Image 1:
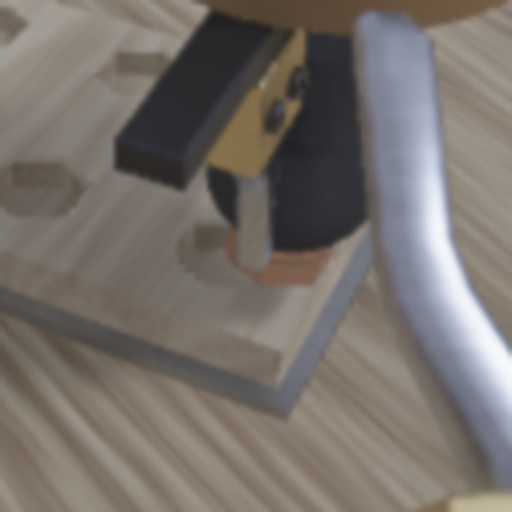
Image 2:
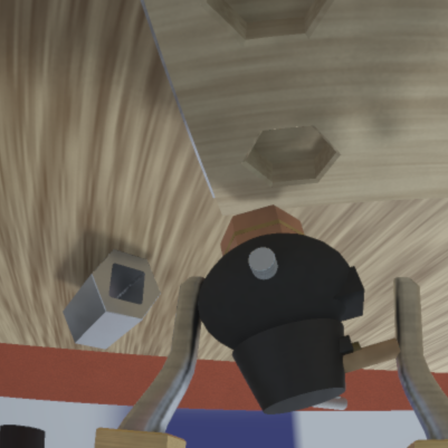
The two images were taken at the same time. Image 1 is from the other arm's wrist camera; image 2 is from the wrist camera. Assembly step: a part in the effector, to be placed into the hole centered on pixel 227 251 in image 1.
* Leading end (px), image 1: (277, 261)
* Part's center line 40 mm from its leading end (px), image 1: (317, 59)
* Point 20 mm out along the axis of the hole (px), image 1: (236, 170)
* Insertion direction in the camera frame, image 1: [0.01, 0.79, 0.62]
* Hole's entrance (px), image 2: (290, 158)
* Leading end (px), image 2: (259, 229)
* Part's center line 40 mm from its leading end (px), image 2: (300, 387)
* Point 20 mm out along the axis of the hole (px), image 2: (294, 230)
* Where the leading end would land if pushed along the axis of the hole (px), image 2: (259, 195)
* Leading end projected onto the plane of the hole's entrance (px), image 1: (271, 302)
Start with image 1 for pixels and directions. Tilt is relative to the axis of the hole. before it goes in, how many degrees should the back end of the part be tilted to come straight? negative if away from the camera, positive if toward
+10°
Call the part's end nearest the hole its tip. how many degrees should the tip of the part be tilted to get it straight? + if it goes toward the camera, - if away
-10°
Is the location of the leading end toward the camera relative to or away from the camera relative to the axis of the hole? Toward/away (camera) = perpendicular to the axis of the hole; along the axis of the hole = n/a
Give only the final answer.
Toward
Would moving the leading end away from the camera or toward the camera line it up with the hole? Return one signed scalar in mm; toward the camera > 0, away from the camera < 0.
-12.7
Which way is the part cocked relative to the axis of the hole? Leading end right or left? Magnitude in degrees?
Left, 4 degrees
